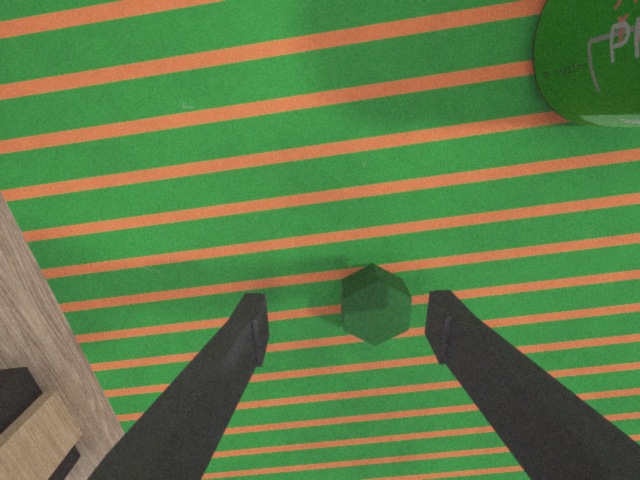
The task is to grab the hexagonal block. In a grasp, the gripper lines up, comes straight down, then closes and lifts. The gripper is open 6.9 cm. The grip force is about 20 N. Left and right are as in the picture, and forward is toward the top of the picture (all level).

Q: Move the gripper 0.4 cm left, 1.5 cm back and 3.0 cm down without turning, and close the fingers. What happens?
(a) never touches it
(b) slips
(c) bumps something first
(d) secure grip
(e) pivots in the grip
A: c

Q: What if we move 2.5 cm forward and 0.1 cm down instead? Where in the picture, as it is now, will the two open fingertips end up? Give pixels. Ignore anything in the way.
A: (264, 262) and (433, 259)

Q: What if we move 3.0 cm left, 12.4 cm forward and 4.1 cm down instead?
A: (194, 4) and (359, 0)

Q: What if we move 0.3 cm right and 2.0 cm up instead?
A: (268, 346) and (452, 343)

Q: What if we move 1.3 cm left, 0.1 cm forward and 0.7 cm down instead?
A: (241, 303) and (393, 300)

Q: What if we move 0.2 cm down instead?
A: (268, 311) and (424, 309)

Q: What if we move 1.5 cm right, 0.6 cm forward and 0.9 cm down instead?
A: (302, 291) and (454, 289)

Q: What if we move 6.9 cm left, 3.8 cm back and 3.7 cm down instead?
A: (164, 331) and (280, 329)
